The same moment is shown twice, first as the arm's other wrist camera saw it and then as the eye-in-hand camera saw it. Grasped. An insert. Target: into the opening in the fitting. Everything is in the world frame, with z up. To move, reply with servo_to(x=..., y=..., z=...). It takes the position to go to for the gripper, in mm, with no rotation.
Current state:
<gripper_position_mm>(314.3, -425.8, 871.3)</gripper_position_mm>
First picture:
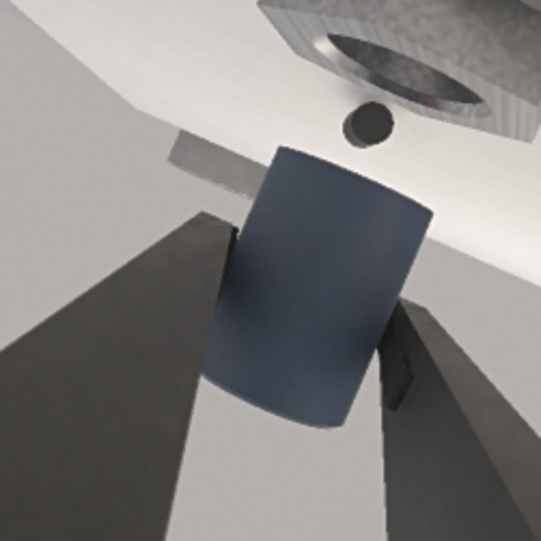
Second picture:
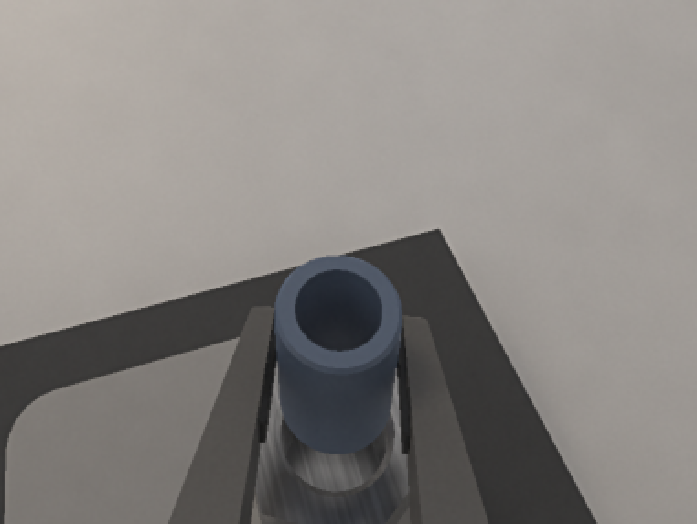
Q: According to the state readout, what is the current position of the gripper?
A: (314.3, -425.8, 871.3)

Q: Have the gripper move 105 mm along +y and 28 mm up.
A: servo_to(x=314.3, y=-320.8, z=899.3)
